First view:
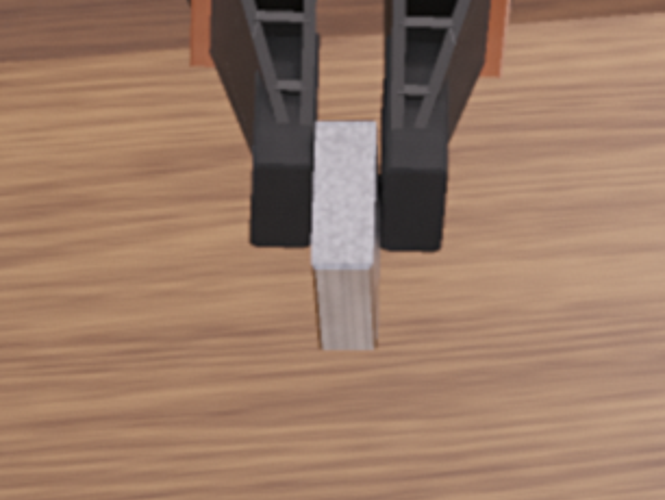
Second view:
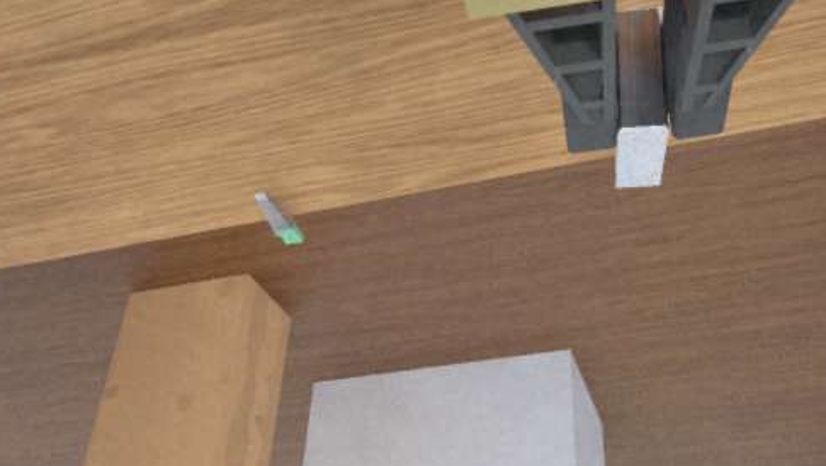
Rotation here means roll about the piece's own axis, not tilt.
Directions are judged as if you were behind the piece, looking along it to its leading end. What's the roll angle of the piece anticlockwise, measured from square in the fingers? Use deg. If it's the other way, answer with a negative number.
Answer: -5

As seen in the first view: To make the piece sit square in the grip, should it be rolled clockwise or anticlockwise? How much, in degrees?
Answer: 5° clockwise
